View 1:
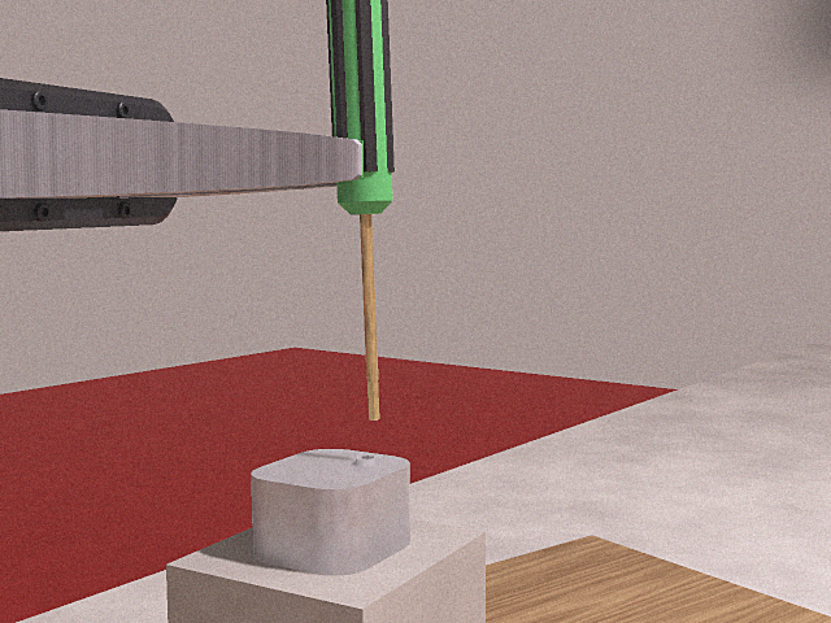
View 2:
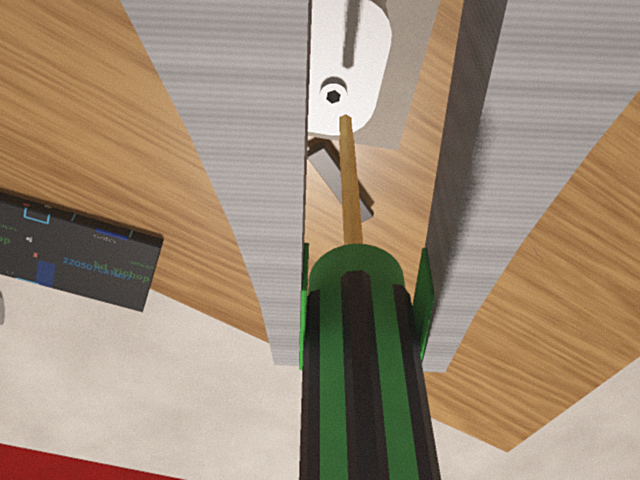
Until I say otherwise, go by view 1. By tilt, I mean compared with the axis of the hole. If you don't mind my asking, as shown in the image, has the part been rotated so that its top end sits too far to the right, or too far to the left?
Its top end sits 2° too far to the left.
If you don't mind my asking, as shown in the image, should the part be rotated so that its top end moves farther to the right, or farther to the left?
Its top end should move 2° farther to the right.
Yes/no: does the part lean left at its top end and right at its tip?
yes
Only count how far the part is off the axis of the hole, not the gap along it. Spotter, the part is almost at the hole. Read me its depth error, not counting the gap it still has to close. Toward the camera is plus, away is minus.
-1.9 mm
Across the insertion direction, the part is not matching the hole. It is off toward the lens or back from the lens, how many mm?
Back from the lens, 1.9 mm.
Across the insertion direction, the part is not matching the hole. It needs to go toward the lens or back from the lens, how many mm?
Toward the lens, 1.9 mm.
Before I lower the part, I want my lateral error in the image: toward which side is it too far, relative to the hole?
The right.
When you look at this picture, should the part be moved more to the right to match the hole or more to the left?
left
